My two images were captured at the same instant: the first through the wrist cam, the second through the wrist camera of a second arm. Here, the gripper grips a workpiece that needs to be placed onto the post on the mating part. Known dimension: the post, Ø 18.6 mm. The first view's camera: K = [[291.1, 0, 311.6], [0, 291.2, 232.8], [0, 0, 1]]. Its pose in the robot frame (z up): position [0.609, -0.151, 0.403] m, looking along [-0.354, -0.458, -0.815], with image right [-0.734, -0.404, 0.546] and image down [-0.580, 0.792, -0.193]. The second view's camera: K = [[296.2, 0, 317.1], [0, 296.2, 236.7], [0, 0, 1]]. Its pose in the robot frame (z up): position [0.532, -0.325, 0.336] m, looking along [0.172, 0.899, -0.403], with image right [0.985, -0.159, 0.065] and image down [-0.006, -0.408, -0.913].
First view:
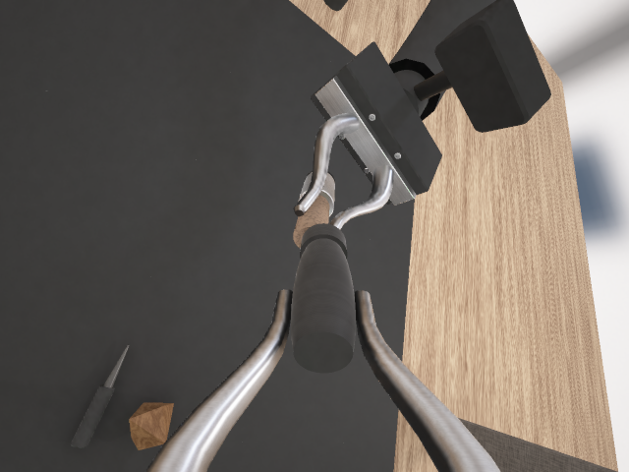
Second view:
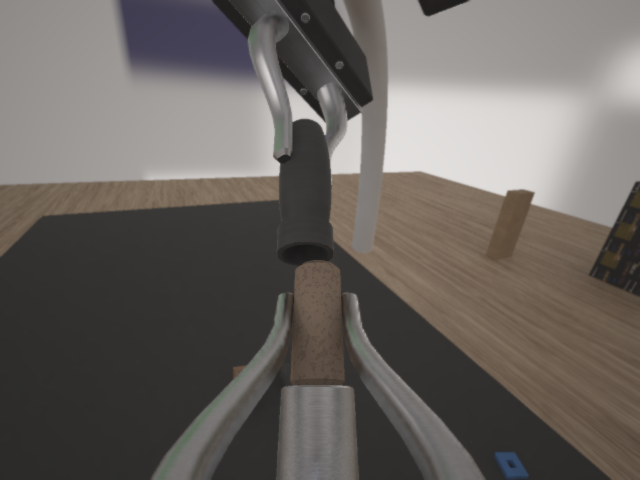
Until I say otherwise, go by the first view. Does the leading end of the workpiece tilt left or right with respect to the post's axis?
left
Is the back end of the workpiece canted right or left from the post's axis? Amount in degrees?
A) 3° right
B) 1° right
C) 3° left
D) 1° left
A
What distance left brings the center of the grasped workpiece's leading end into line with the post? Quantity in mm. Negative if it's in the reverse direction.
7.5
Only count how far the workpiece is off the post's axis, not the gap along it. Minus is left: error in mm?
7.5 mm
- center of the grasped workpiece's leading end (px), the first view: (323, 243)
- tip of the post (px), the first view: (309, 239)
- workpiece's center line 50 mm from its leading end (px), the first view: (323, 310)
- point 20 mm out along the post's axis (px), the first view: (306, 260)
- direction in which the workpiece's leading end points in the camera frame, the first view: [0.04, -0.47, 0.88]
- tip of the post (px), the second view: (317, 267)
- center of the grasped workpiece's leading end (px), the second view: (305, 255)
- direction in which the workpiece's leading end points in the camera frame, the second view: [0.02, 0.88, -0.48]
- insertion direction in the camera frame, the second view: [0.00, 0.86, -0.51]
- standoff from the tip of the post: 3.0 mm
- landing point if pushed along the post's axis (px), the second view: (305, 261)
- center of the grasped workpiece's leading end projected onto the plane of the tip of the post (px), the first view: (323, 240)
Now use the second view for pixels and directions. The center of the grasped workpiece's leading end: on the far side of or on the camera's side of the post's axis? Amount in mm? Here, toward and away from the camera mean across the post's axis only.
camera's side, 5.6 mm
